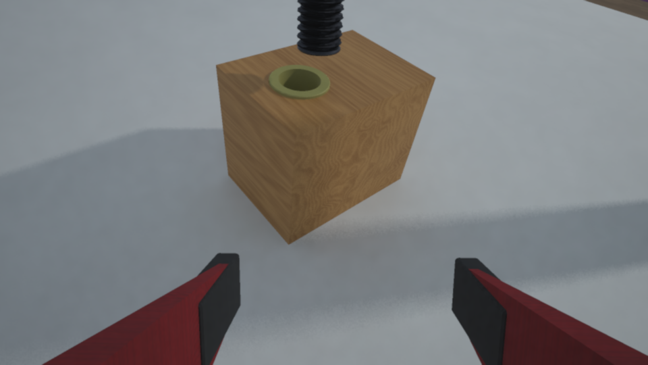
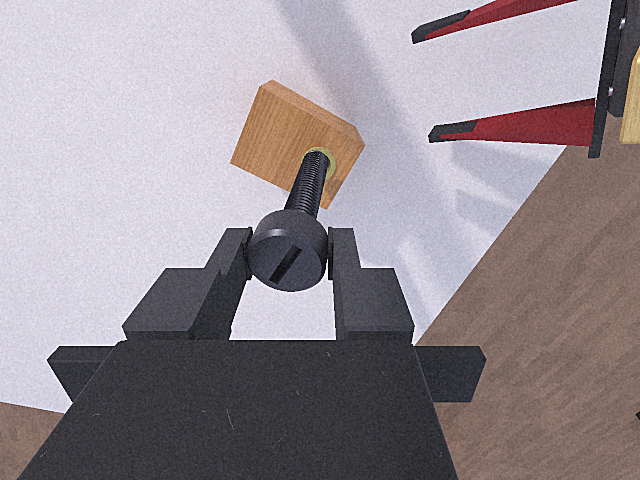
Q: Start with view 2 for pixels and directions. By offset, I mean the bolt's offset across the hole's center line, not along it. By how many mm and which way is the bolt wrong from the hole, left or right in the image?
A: 2.2 mm left

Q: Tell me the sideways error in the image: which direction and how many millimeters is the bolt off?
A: Left, 2.2 mm

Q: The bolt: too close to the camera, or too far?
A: Too close

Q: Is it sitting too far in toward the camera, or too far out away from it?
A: Too far in toward the camera

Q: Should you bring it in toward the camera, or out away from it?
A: Out away from it

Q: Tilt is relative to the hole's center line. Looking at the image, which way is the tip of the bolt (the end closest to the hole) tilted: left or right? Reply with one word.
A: right

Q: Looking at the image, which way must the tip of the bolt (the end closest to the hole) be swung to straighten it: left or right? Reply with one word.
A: left

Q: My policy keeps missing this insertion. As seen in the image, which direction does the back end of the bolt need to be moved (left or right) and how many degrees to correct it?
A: Right, 6 degrees

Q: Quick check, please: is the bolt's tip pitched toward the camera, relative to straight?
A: Yes
